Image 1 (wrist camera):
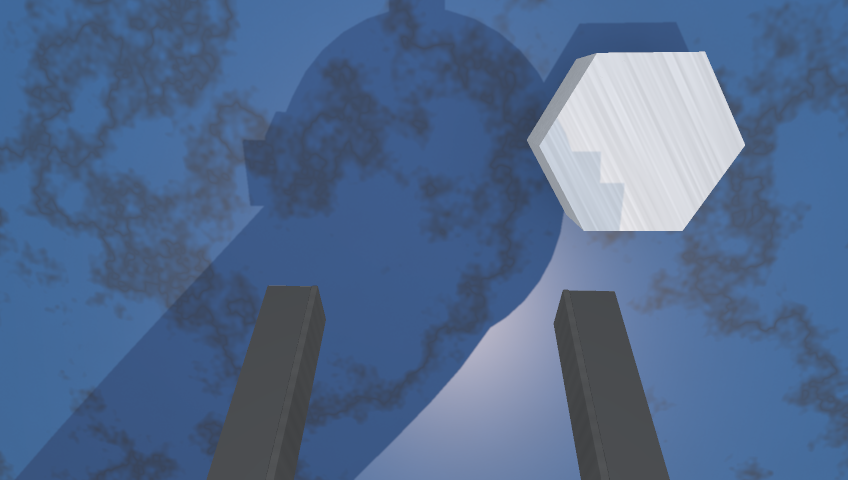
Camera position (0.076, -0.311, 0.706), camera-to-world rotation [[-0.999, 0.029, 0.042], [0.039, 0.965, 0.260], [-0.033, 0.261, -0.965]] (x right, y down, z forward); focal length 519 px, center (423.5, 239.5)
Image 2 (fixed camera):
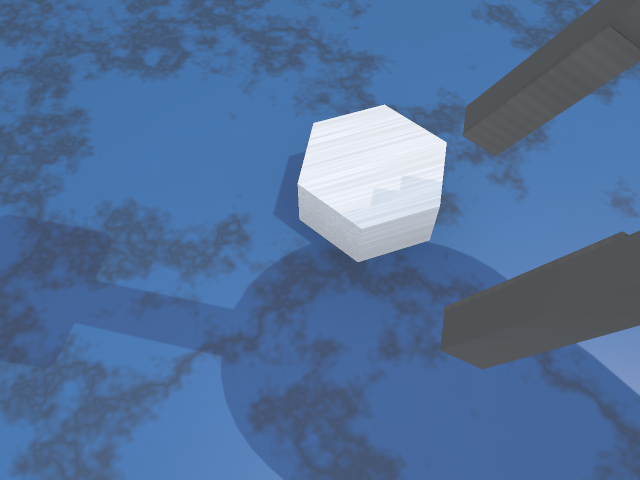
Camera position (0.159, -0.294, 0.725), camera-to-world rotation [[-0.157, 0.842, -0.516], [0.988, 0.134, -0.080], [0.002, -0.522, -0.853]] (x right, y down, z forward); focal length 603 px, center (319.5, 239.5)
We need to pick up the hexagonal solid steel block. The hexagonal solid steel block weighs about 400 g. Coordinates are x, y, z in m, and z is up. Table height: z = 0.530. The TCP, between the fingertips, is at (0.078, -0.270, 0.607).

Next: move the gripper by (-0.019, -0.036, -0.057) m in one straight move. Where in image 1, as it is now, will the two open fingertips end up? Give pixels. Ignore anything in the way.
(420, 113) and (585, 114)

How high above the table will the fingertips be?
0.020 m

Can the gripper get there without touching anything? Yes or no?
No

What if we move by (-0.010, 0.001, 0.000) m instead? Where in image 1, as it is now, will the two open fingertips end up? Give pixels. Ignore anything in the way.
(371, 304) and (608, 308)

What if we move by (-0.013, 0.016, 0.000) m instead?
(390, 369) and (619, 374)
